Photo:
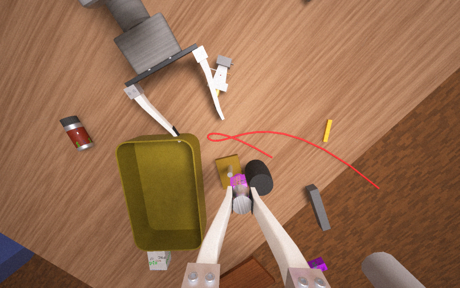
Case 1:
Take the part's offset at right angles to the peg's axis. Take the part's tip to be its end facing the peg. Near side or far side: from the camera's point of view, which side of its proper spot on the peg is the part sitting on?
Near side

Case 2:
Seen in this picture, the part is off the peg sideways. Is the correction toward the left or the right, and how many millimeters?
Toward the left, 12.7 mm

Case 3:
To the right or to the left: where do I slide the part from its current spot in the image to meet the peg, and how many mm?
To the left, 12.7 mm

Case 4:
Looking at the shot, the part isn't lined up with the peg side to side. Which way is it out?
Right
